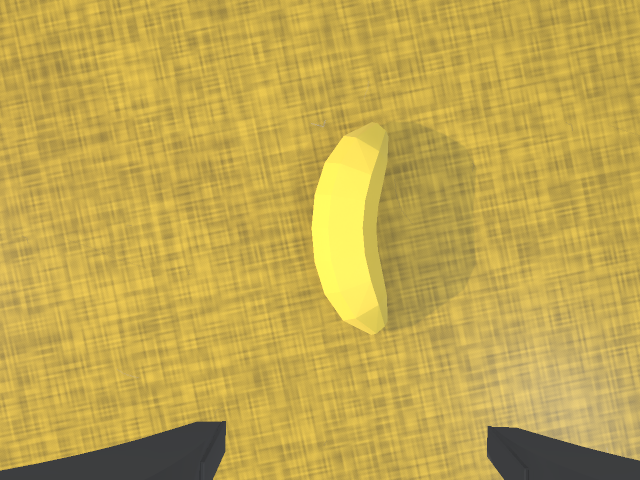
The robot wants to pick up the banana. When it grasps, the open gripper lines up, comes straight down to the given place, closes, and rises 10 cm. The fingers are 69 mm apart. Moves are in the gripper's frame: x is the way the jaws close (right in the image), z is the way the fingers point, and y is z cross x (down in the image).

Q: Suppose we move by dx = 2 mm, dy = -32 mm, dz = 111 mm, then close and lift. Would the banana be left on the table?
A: No.
